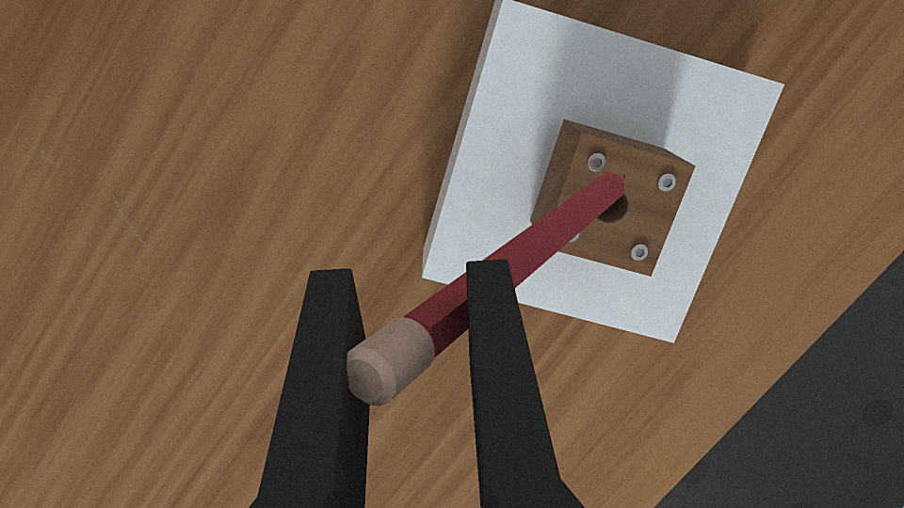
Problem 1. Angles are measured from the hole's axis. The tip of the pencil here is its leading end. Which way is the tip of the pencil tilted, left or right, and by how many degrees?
Right, 30 degrees

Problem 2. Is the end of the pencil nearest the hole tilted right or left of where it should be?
right

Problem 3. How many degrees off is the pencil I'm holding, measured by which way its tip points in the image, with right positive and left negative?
30°

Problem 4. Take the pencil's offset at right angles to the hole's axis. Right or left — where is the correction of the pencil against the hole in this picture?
Left

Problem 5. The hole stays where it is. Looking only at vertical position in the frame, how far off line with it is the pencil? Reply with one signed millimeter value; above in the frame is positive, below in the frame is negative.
+8 mm

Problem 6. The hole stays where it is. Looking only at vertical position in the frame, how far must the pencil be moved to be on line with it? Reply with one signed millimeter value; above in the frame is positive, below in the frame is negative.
-8 mm
